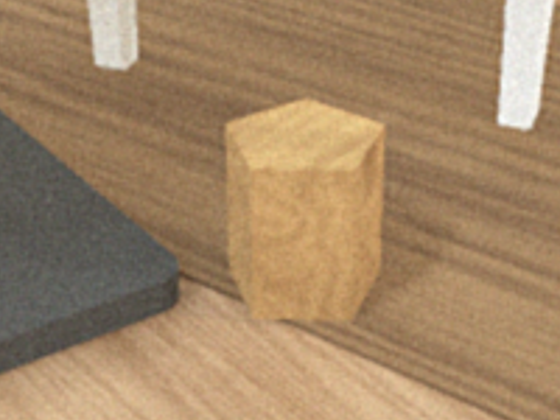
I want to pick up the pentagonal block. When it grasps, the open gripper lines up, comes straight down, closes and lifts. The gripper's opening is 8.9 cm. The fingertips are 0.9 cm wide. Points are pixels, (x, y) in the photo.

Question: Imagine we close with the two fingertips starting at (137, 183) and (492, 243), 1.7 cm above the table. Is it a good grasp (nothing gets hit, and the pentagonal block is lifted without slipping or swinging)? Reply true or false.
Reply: true
